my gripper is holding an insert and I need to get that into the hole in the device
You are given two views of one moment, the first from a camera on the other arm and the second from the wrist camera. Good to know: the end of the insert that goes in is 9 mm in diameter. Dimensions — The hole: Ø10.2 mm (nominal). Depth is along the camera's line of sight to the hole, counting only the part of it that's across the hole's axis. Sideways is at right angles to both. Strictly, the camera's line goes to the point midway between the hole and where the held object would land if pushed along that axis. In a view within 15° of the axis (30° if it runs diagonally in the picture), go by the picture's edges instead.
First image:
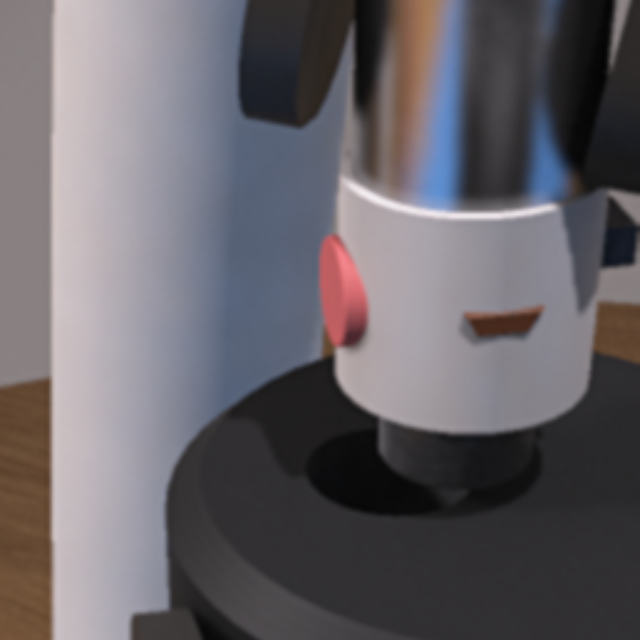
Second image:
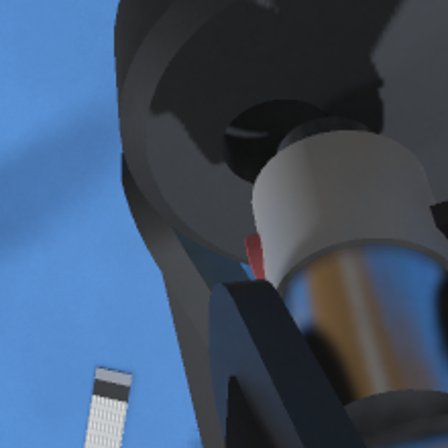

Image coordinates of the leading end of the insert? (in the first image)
[454, 451]
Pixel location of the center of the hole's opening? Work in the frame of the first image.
[388, 470]
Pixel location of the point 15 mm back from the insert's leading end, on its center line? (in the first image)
[467, 231]
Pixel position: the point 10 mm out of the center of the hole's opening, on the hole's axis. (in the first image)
[394, 332]
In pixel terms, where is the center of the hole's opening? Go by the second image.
[279, 144]
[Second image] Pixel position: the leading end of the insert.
[327, 154]
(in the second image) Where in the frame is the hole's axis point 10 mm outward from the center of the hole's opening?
[295, 216]
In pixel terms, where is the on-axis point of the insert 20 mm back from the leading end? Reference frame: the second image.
[369, 314]
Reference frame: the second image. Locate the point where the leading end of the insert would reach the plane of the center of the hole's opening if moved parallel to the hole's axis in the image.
[324, 141]
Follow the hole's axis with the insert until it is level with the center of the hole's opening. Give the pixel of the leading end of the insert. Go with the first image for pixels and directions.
[452, 477]
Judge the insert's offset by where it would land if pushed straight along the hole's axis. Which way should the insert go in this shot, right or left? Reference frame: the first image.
It should go left.
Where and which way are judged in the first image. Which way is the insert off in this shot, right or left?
It's off to the right.
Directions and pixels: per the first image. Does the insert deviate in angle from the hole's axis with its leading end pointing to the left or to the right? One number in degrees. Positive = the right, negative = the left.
0
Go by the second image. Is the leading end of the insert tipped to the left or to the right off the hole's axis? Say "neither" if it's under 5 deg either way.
neither
